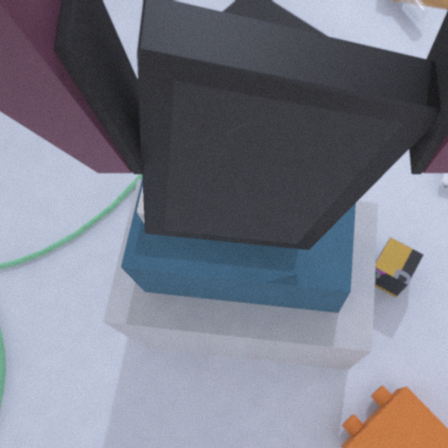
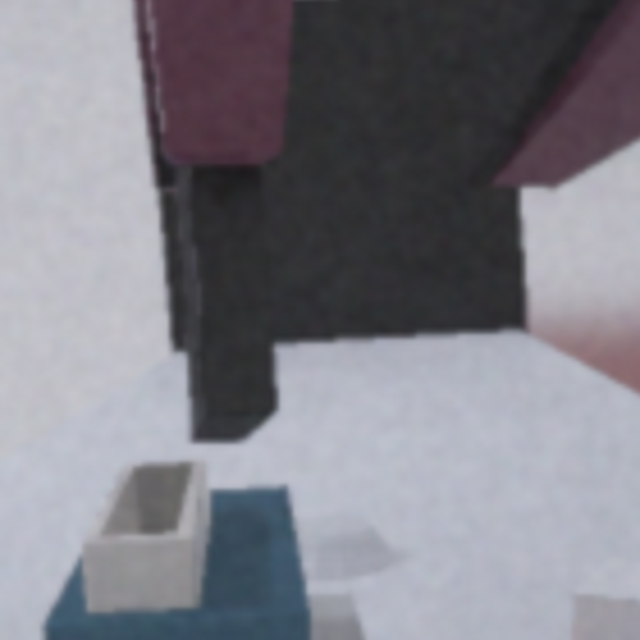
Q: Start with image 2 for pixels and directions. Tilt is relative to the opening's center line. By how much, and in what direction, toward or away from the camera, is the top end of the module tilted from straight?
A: 15.0° away from the camera
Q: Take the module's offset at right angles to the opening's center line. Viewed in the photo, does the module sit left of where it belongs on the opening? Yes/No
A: No
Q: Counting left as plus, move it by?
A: 14.5 mm
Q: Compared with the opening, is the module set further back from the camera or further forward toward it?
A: Further back
